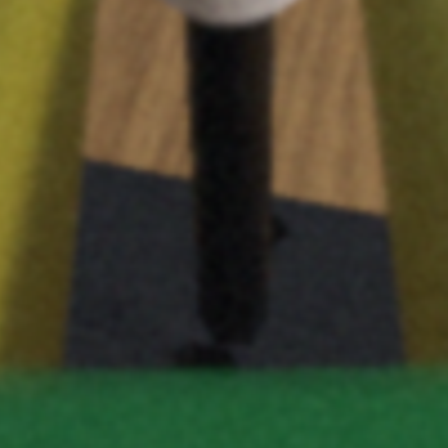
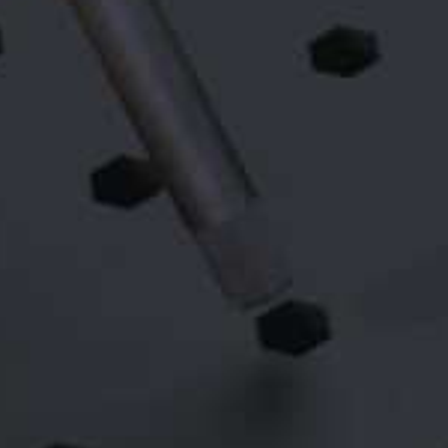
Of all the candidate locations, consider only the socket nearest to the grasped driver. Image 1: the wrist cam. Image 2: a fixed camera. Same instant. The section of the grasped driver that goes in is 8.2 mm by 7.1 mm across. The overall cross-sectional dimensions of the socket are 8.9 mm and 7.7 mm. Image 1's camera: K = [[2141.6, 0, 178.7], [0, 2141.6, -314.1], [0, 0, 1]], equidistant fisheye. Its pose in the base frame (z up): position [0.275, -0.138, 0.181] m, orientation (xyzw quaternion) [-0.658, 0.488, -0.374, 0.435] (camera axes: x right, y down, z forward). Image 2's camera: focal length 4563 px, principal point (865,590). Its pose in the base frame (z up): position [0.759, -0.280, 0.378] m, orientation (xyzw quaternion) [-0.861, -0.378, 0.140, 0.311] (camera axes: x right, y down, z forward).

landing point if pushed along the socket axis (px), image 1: (228,368)
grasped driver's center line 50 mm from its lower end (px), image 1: (230,112)
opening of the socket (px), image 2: (293,327)
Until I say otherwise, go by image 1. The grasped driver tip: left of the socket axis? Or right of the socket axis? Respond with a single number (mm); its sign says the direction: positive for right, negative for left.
2.9
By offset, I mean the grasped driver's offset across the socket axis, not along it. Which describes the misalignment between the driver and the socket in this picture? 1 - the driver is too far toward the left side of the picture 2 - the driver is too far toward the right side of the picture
2
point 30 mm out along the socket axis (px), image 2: (263,124)
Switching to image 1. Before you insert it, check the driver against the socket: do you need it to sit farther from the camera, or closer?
Farther
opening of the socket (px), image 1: (203,363)
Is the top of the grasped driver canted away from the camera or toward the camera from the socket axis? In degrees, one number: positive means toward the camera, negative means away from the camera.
30
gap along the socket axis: 7.6 mm
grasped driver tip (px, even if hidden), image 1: (233,317)
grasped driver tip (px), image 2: (262,291)
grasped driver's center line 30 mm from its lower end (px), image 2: (134,41)
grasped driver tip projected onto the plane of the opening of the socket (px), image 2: (270,341)
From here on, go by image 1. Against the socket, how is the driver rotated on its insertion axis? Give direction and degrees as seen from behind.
Anticlockwise 15°
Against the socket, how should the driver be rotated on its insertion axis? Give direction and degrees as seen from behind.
Clockwise 15°
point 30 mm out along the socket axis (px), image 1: (223,150)
